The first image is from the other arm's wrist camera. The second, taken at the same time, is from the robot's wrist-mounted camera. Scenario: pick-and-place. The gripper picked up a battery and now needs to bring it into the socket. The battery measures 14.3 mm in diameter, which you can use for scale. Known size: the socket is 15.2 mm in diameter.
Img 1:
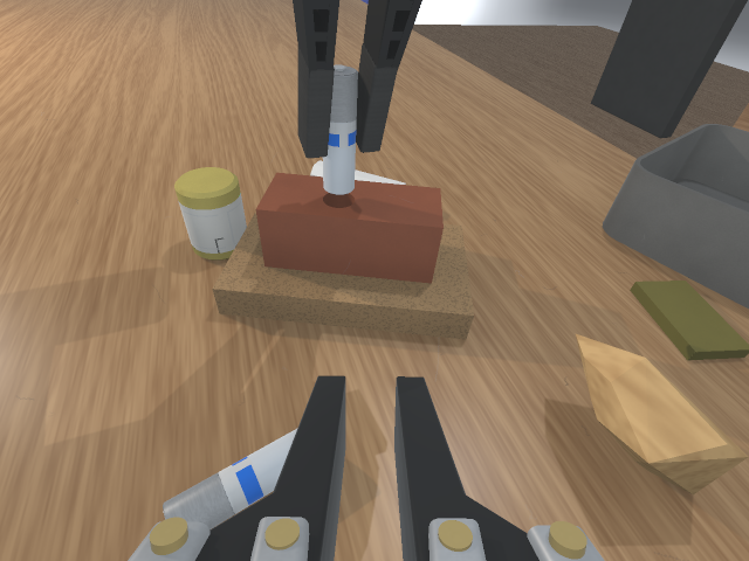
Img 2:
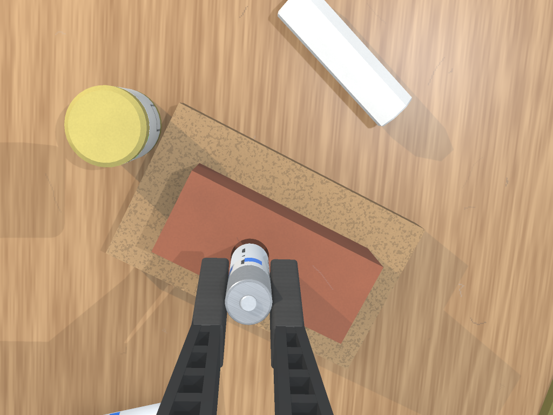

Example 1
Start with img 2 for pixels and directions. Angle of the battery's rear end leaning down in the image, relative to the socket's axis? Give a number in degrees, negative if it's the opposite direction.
0
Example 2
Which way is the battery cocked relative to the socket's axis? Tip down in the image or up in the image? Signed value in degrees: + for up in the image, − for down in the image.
0
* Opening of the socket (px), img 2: x=249, y=257
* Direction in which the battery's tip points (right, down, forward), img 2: [-0.04, -0.16, 0.99]
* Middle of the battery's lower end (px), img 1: x=338, y=187
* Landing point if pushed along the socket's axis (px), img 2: x=249, y=257
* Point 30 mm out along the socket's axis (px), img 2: x=249, y=278
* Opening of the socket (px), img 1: x=338, y=199
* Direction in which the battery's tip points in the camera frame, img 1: [-0.06, 0.74, 0.67]
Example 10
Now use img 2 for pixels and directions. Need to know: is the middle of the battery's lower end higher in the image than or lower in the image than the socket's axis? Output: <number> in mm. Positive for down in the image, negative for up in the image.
0.0
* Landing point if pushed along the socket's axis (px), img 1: x=338, y=199
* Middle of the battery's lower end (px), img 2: x=249, y=261
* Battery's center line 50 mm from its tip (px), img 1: x=339, y=70
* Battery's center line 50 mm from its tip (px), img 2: x=248, y=302
